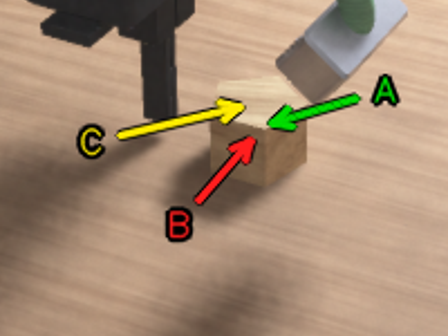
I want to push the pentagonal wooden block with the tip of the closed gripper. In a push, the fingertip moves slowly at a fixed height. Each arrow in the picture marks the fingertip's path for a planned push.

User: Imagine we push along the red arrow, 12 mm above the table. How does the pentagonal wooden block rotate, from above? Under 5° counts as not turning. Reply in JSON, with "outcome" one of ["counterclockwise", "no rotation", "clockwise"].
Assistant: {"outcome": "no rotation"}
